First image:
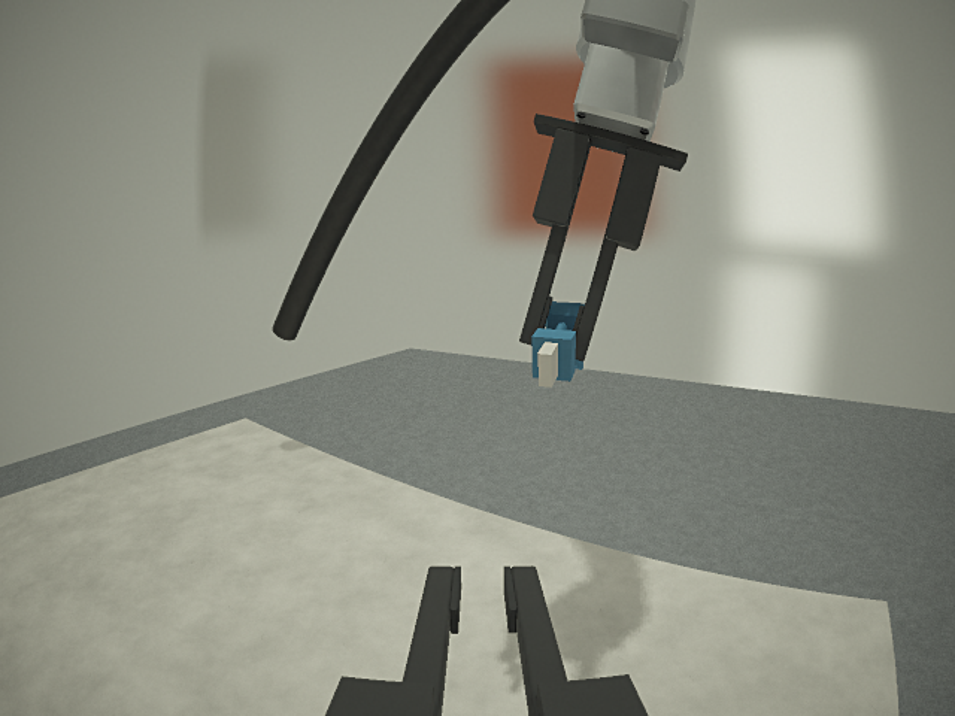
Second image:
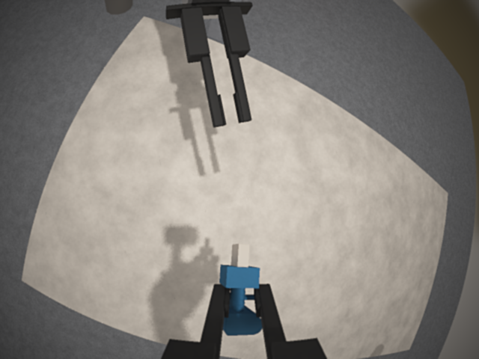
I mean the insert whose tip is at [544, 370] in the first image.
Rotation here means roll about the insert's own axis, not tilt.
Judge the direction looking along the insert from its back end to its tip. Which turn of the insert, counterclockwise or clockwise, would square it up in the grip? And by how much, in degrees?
14.9° counterclockwise
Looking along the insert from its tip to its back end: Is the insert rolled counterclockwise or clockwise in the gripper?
Counterclockwise
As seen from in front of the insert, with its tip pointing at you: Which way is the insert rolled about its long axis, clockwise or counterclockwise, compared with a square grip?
Counterclockwise
